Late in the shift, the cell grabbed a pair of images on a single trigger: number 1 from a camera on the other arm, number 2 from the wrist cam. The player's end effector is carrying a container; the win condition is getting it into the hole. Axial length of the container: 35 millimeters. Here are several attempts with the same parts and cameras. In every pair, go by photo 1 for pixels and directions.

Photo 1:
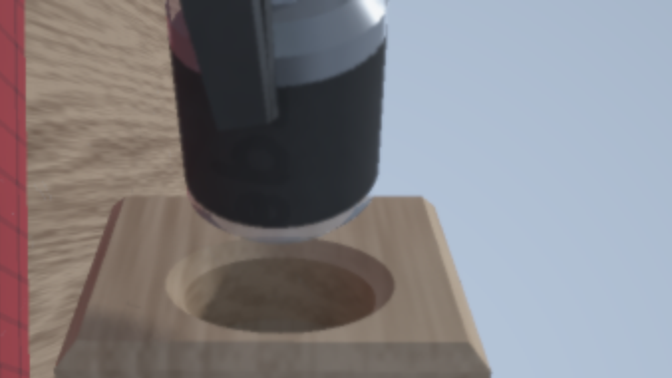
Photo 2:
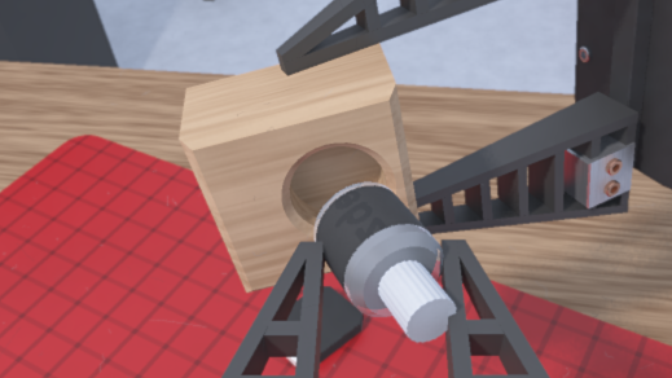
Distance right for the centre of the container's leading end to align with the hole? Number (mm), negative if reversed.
-0.1

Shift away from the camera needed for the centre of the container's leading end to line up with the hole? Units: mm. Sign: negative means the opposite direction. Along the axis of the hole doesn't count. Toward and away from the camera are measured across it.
2.2

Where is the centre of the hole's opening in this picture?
[279, 280]

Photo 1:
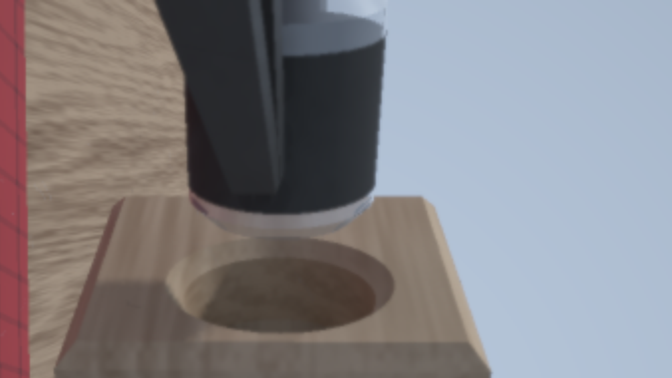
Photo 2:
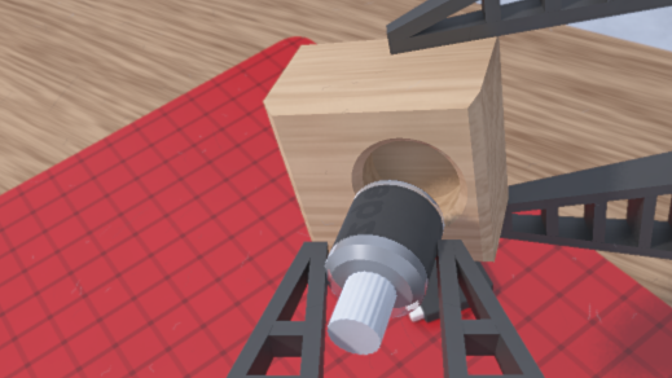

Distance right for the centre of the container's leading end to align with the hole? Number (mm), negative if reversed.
0.0

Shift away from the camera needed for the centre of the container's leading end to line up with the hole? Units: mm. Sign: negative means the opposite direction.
0.0

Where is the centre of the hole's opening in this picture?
[279, 280]

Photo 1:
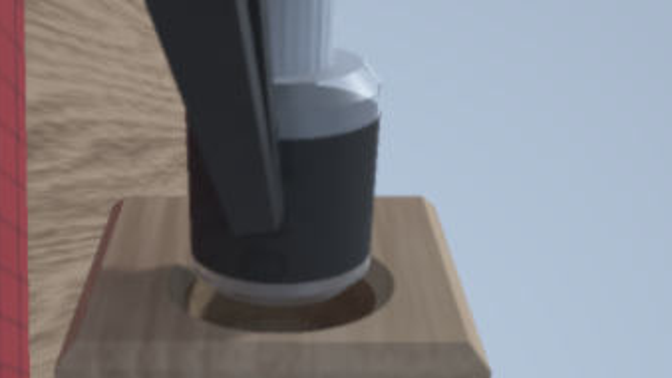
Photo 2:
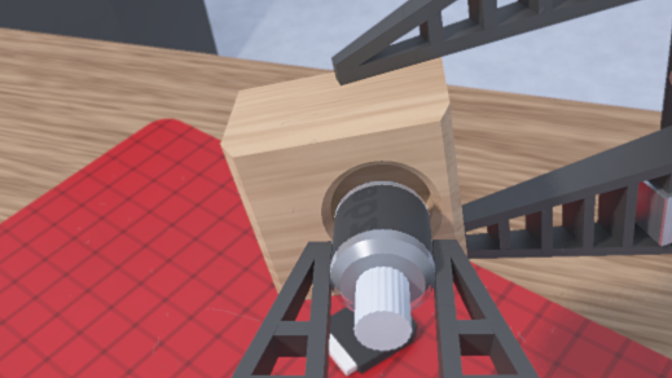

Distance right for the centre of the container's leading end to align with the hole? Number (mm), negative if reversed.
0.0

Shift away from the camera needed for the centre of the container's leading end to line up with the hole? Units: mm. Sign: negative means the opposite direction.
0.0

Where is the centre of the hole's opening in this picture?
[279, 280]
